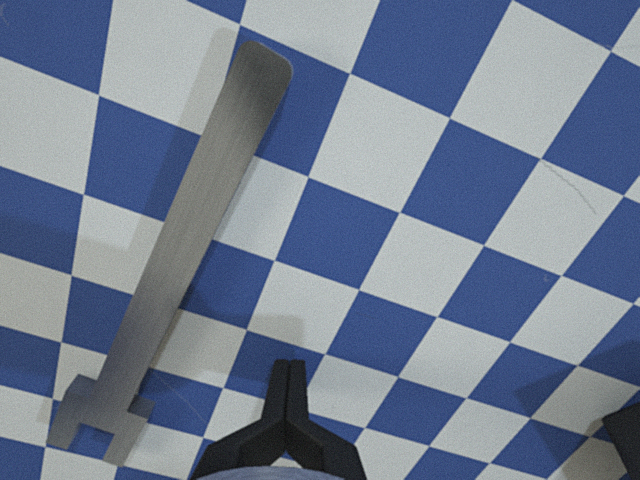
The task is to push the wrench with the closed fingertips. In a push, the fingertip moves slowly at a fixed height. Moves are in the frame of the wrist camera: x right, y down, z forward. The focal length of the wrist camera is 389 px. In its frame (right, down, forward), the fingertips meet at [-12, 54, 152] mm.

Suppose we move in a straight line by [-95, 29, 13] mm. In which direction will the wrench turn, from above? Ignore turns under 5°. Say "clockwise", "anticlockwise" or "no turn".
clockwise

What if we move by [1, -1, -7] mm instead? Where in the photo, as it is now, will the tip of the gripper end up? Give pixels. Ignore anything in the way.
[292, 382]

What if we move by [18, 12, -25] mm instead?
[340, 441]

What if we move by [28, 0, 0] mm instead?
[360, 377]
